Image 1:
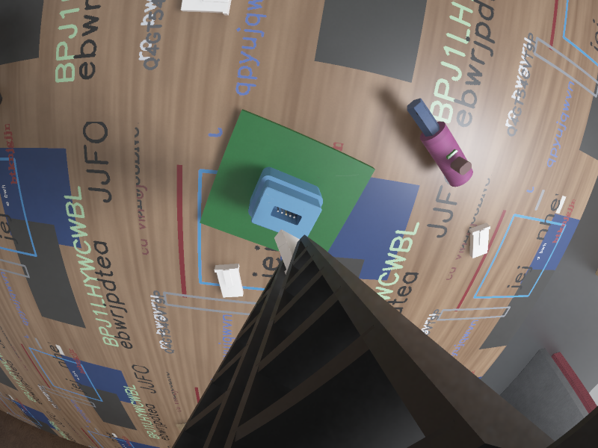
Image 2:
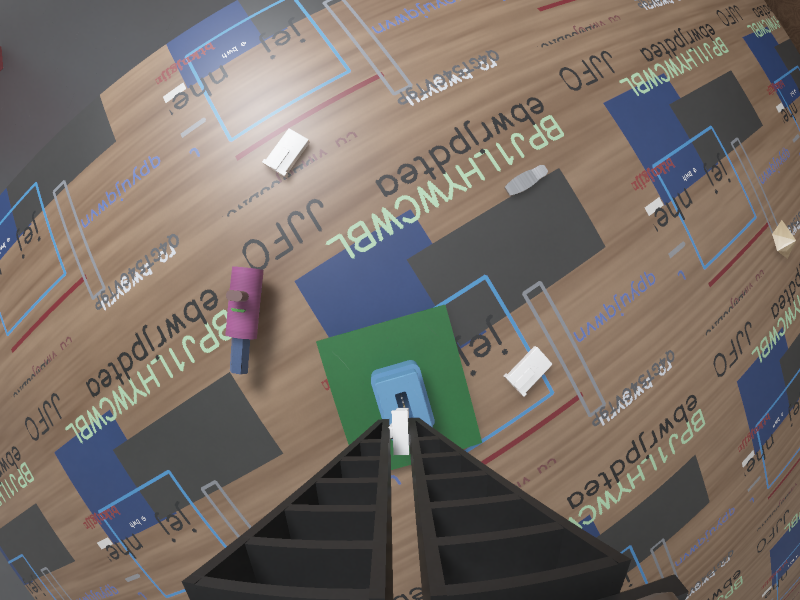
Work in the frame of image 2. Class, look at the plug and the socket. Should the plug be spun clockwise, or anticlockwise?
anticlockwise
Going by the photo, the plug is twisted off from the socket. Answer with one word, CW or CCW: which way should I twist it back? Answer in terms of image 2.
CCW
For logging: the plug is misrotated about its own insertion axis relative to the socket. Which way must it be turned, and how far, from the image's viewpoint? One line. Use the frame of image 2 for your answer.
counterclockwise 14 degrees
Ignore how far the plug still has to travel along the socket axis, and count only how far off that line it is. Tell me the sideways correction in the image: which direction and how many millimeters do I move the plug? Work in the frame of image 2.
Right, 2 mm
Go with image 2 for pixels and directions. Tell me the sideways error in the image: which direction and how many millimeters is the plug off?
Left, 2 mm
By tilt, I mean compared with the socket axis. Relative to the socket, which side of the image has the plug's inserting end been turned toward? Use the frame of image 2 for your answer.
Right
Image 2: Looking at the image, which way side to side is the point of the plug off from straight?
Right
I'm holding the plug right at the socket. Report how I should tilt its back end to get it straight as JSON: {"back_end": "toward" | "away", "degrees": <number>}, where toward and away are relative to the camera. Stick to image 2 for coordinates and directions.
{"back_end": "away", "degrees": 11}
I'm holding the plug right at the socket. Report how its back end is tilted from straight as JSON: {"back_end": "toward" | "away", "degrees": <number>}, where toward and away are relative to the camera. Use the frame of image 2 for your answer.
{"back_end": "toward", "degrees": 11}
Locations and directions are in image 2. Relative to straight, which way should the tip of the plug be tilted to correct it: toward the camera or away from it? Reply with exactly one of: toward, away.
toward
